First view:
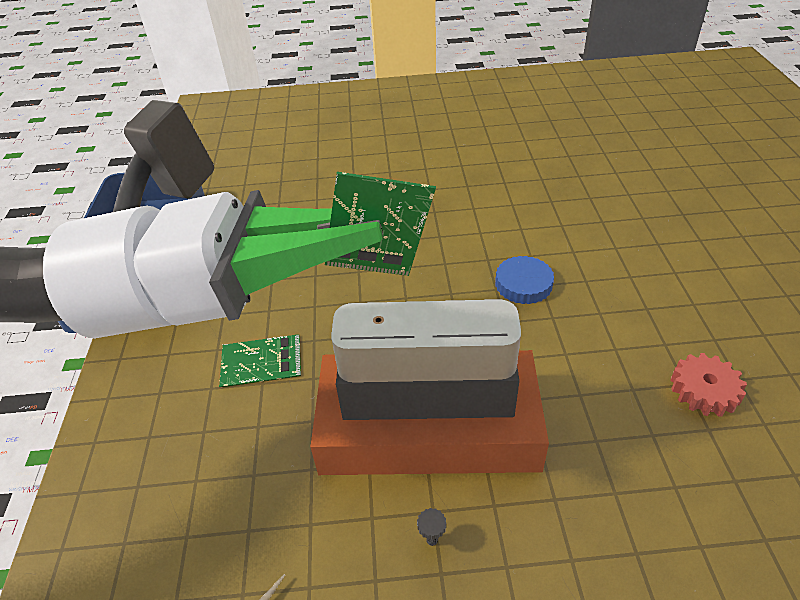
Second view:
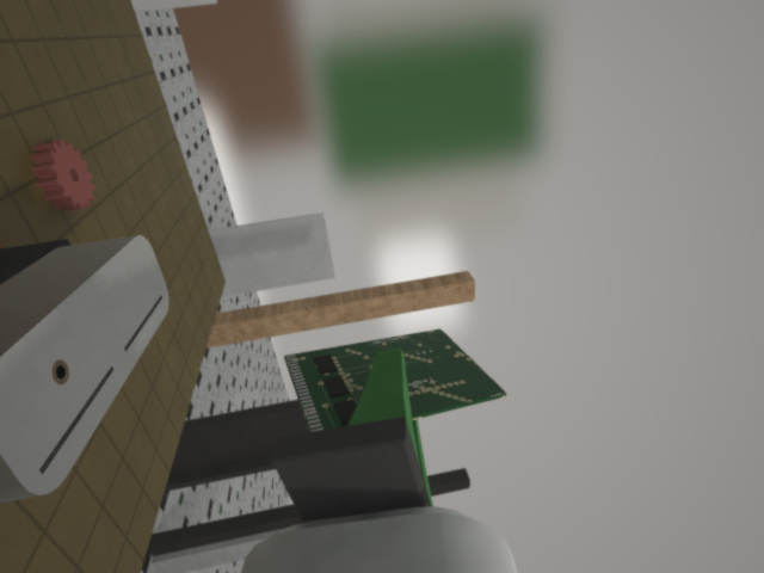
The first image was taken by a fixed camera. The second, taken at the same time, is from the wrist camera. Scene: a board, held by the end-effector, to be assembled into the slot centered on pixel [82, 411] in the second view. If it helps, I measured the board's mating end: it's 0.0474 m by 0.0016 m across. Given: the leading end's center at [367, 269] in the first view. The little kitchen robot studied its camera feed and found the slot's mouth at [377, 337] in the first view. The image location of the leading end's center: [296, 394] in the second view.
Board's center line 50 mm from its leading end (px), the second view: [427, 367]
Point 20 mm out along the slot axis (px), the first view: [375, 316]
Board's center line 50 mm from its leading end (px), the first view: [380, 207]
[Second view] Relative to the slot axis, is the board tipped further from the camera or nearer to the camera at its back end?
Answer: Further
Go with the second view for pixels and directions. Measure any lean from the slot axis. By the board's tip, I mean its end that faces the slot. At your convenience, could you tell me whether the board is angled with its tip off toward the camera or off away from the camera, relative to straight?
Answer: Toward
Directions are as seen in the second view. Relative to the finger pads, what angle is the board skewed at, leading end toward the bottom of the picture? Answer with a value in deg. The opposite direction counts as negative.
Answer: -16
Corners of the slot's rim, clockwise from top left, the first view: [340, 337], [414, 335], [414, 338], [340, 339]
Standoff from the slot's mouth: 66.4 mm
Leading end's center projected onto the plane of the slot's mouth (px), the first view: [376, 347]
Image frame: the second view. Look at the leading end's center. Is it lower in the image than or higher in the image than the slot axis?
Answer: Lower
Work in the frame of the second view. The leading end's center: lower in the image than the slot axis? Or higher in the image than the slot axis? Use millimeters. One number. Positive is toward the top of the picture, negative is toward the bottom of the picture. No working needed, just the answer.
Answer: -7.1
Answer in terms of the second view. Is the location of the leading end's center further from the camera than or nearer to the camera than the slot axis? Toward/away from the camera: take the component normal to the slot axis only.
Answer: Further
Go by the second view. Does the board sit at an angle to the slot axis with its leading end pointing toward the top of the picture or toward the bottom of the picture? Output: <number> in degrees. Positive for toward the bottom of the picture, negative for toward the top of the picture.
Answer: 1
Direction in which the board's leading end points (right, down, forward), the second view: [-0.93, 0.12, -0.36]
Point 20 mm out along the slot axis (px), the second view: [147, 399]
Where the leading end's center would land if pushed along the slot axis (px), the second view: [92, 432]
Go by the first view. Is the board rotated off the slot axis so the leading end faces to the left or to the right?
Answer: Left
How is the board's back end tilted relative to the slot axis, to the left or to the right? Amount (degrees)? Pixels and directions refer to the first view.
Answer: Right, 12 degrees
